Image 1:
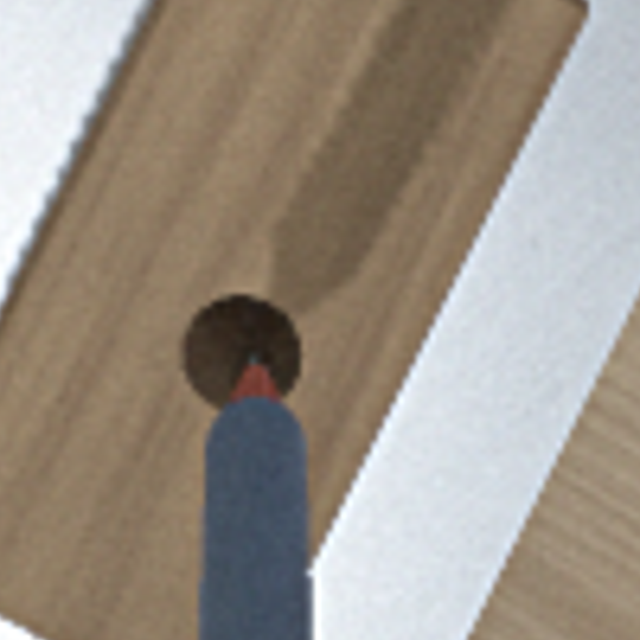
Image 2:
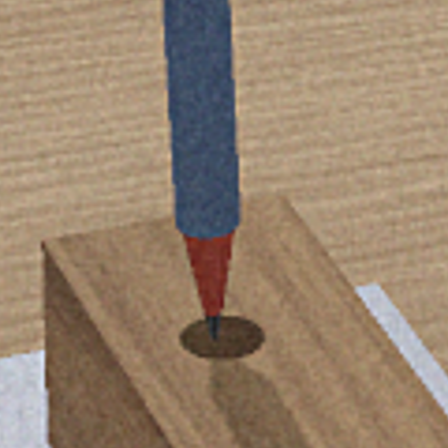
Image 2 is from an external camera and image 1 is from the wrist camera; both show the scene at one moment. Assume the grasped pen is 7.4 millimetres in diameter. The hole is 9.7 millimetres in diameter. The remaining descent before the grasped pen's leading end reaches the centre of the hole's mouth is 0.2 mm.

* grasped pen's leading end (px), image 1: [255, 358]
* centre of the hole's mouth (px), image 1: [242, 355]
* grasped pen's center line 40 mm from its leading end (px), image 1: [255, 614]
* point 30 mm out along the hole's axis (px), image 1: [216, 534]
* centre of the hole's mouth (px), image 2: [222, 337]
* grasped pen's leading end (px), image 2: [214, 339]
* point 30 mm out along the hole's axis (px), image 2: [220, 103]
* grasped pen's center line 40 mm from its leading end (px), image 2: [197, 31]
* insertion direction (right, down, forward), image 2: [-0.04, 0.90, 0.43]
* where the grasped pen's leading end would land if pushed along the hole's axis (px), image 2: [214, 341]
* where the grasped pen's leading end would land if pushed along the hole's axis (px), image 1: [256, 357]
